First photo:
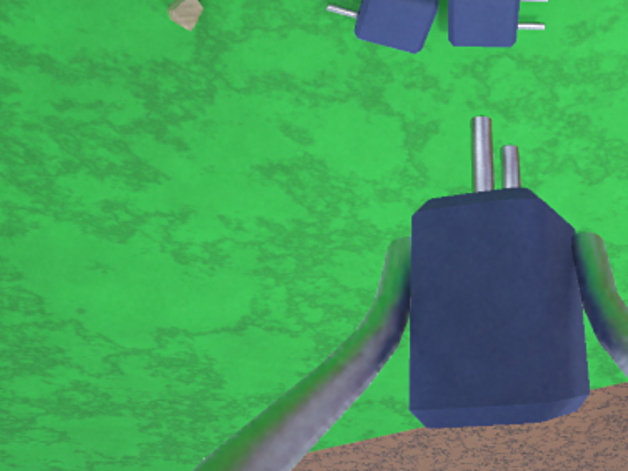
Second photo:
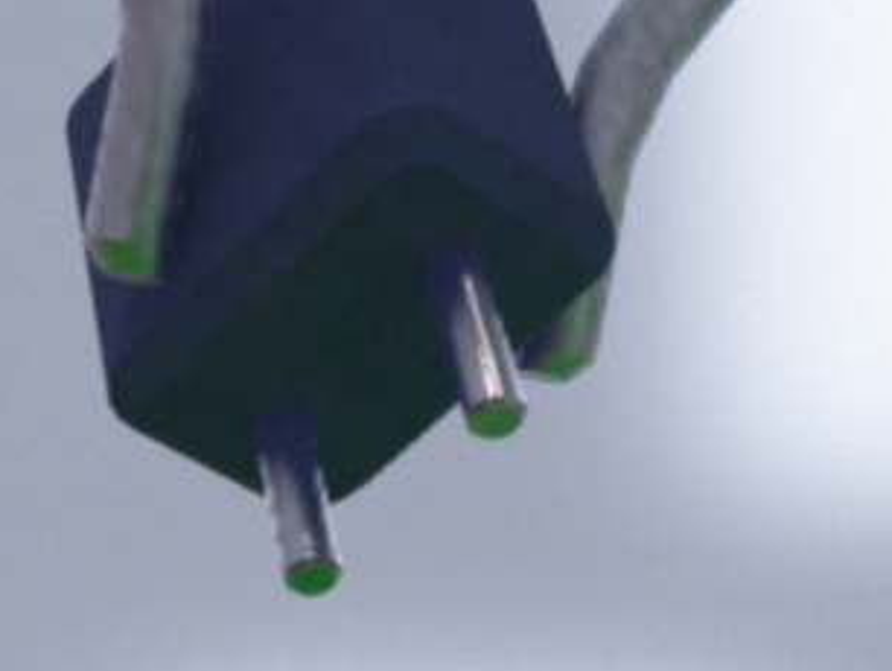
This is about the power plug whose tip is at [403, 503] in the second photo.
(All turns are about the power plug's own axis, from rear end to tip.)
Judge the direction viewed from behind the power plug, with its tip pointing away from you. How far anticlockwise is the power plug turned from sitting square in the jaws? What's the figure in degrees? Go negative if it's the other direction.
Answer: 18
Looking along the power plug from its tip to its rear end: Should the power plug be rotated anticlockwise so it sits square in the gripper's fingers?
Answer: yes
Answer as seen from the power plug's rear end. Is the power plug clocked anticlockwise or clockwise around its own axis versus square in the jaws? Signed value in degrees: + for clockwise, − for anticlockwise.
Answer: -18
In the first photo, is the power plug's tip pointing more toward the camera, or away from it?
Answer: away
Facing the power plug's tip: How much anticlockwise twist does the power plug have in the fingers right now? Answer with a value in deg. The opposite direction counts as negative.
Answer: -18
